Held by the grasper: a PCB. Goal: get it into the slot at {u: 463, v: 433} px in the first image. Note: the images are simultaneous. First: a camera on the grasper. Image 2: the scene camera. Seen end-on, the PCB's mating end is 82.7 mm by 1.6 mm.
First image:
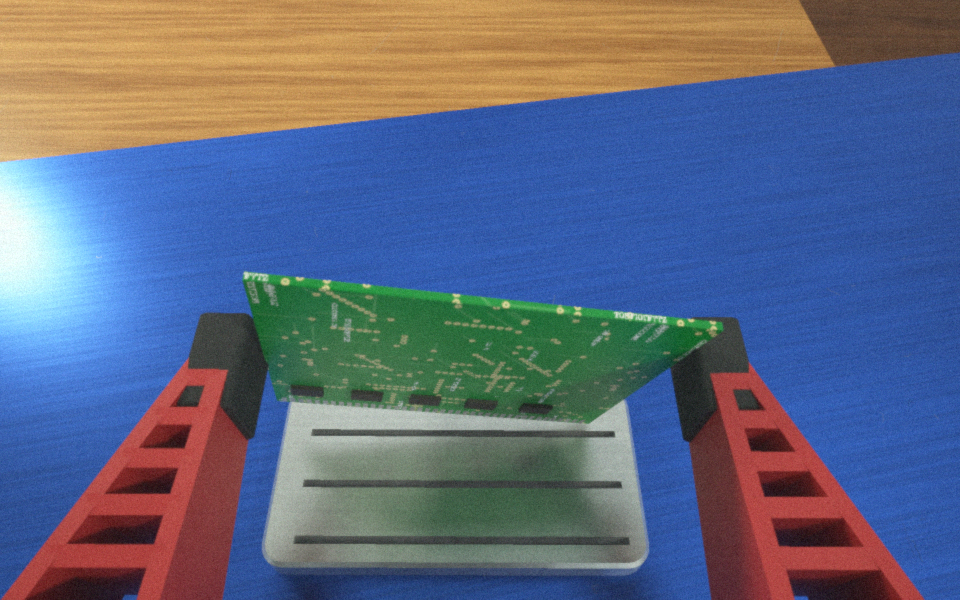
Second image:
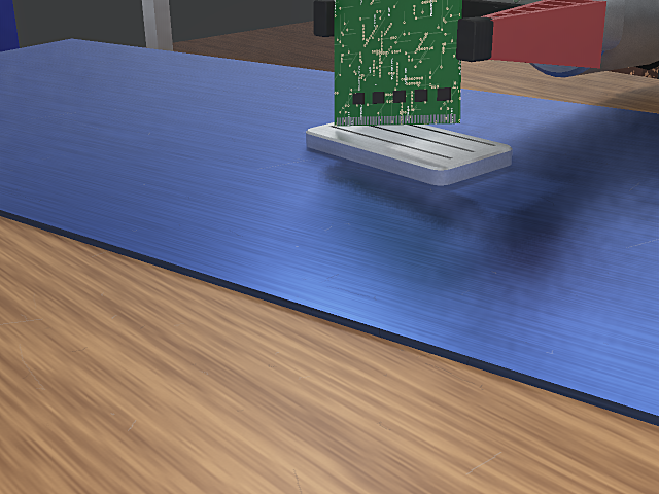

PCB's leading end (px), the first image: (439, 410)
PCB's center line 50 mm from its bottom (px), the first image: (476, 343)
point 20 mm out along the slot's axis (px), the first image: (463, 398)
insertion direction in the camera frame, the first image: [-0.02, 0.59, 0.80]
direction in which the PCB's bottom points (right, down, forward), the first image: [-0.20, 0.41, 0.89]
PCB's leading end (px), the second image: (392, 124)
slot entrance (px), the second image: (387, 141)
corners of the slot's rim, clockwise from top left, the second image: (330, 126), (333, 126), (450, 157), (447, 158)
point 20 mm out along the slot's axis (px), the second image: (386, 99)
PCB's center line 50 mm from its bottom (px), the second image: (393, 14)
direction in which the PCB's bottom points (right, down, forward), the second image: [0.00, 1.00, 0.10]
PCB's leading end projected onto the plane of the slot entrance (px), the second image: (393, 144)
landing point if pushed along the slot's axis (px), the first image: (440, 425)
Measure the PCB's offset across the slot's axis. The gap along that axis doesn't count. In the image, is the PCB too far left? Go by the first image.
Yes
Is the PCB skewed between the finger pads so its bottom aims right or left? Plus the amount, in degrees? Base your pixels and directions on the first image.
left, 11°
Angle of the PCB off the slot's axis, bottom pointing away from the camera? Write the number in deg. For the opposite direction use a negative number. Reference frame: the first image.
12
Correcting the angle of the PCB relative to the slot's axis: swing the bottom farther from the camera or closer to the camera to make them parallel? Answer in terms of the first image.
closer
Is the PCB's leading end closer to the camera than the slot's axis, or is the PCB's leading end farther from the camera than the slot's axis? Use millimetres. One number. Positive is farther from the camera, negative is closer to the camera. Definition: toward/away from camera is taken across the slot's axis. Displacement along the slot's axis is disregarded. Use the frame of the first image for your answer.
2.6
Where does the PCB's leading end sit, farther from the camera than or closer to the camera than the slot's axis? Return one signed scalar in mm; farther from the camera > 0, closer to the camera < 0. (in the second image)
-6.2
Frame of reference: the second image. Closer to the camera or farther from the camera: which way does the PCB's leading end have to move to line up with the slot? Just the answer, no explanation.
farther
